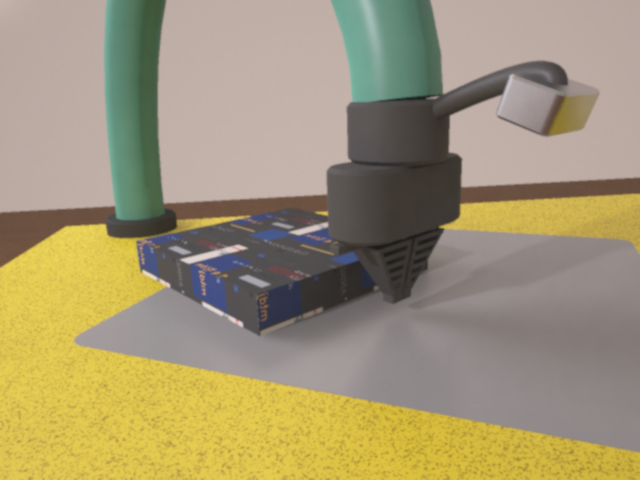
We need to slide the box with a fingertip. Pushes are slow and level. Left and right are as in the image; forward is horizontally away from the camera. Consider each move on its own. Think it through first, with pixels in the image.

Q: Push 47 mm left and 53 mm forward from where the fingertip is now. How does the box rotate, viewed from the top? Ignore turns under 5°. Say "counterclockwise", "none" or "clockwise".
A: Center of mass: (279, 254)
Path: (397, 298) to (333, 277)
The line of the push goes through the center of mass.
That leaves almost no lever to turn it.
Answer: none

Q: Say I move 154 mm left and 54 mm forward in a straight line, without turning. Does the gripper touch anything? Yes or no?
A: Path of the gripper's tip: (397, 298) to (211, 281)
Height above the table: 12 mm to 12 mm
After 42 mm, a finger hits the box at (344, 264).
Answer: Yes

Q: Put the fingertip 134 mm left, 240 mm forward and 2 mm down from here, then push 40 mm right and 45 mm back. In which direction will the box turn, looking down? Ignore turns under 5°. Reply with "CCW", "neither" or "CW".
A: Center of mass: (279, 254)
Path: (258, 229) to (289, 237)
Looking along the push, its line passes 60 mm left of the center of mass.
Pushing on the left turns it clockwise.
Answer: CW

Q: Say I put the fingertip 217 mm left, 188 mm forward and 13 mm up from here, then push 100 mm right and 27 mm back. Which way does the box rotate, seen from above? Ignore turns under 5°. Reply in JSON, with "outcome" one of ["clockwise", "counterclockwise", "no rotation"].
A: Center of mass: (279, 254)
Path: (177, 230) to (264, 233)
Looking along the push, its line passes 43 mm left of the center of mass.
Pushing on the left turns it clockwise.
Answer: {"outcome": "clockwise"}
